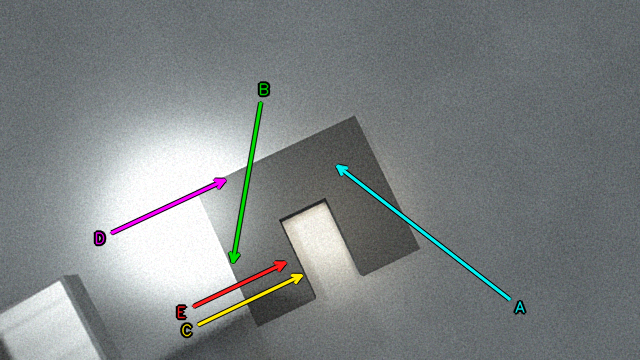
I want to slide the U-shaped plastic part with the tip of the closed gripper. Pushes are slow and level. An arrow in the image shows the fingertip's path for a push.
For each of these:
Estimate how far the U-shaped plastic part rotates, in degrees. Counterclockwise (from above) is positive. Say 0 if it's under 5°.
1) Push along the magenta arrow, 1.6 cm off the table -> -13
